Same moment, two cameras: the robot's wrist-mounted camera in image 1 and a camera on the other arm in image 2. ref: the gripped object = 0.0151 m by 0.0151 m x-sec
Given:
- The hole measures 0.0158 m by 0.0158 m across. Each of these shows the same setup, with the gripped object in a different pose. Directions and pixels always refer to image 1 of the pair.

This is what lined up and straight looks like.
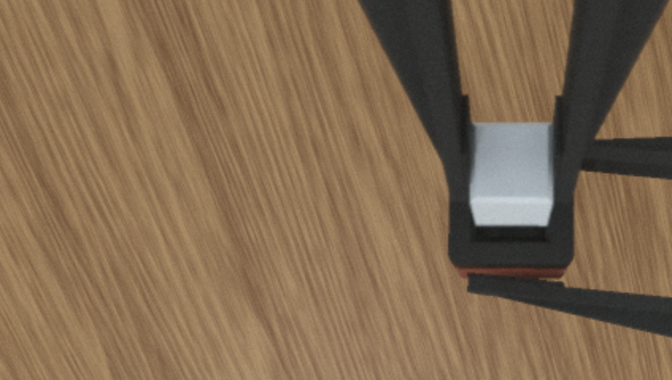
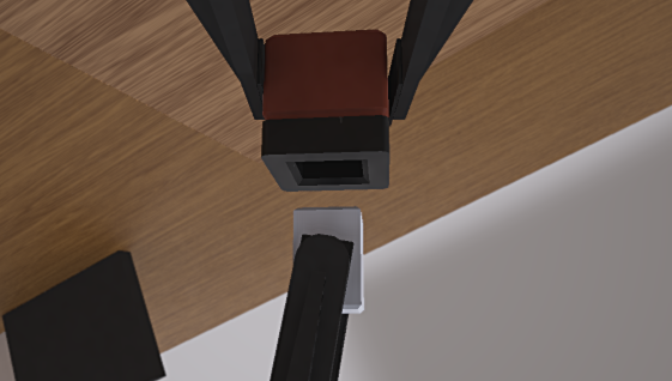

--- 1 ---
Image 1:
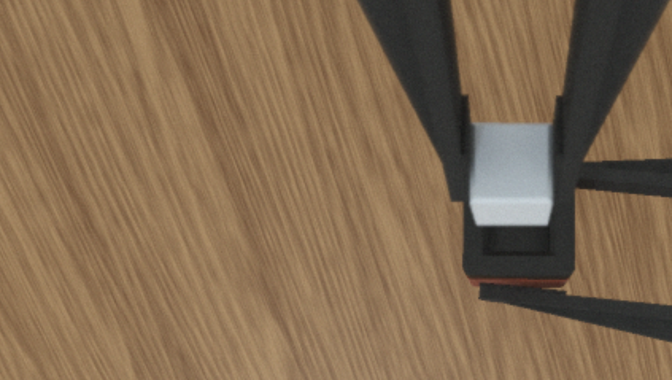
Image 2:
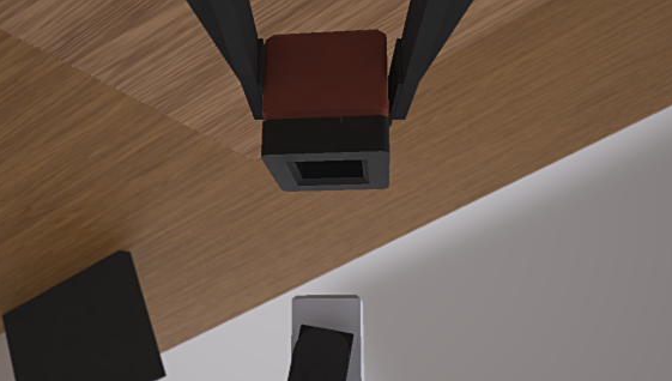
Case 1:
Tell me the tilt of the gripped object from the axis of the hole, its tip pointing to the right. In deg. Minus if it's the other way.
0
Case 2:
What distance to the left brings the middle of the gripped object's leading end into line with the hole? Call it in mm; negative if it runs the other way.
-2
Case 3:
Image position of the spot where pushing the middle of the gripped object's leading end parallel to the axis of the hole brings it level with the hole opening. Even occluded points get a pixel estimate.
(512, 218)
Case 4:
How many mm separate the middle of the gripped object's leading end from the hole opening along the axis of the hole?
30 mm

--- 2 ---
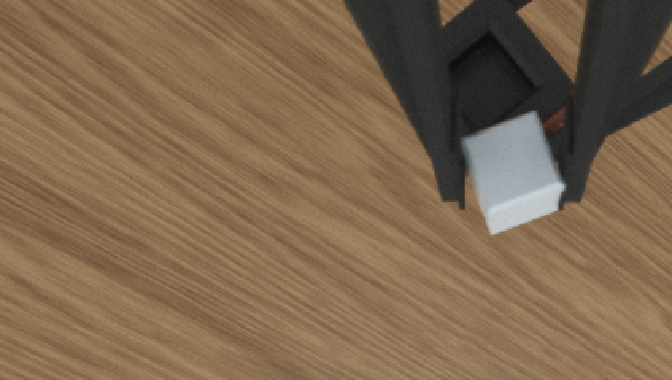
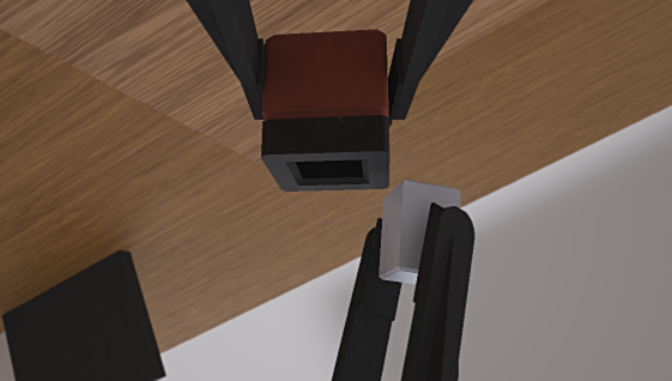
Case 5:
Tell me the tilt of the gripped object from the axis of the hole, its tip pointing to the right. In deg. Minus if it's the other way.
1
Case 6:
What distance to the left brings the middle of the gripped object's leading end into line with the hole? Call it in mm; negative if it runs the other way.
6
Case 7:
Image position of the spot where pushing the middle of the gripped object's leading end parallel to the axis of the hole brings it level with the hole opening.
(511, 192)
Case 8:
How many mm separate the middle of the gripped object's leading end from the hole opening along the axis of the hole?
2 mm
